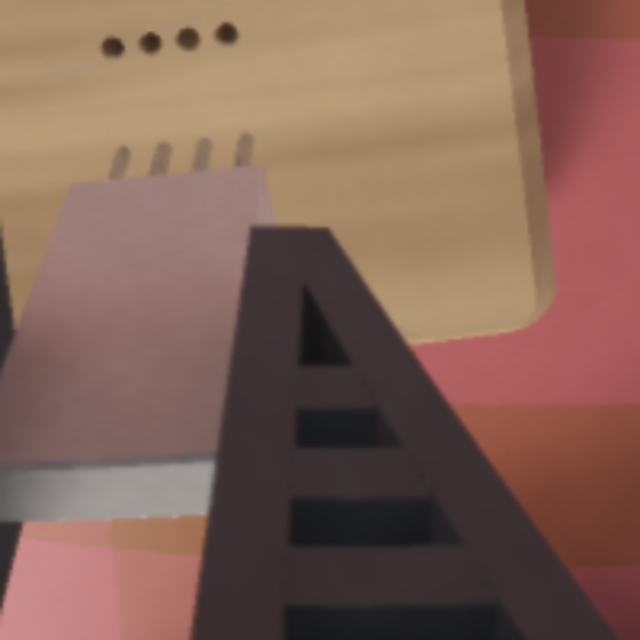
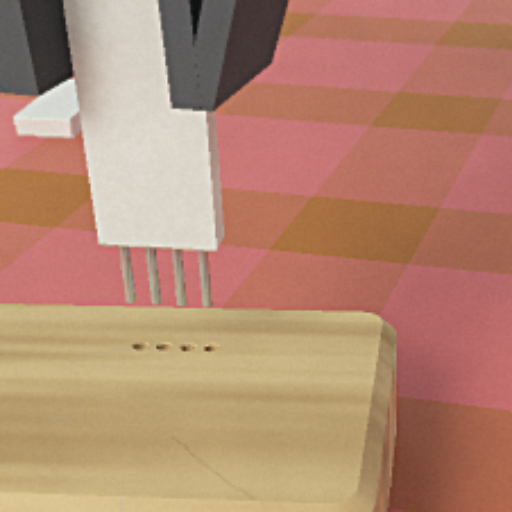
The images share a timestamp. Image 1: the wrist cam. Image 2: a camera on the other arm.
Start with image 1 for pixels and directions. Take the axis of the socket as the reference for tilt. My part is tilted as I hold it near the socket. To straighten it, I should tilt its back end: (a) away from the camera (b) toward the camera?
a
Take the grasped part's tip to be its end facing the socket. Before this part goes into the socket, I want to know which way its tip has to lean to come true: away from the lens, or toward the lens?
Toward the lens
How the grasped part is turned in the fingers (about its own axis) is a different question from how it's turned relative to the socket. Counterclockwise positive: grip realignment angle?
-8°
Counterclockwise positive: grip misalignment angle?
+8°
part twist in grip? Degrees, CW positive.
-8°
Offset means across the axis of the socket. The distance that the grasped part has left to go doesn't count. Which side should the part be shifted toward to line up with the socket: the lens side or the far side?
the lens side
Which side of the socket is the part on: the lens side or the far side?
the far side
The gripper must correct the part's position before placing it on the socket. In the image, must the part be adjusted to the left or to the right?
To the left
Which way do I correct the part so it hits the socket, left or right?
left
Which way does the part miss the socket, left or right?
right
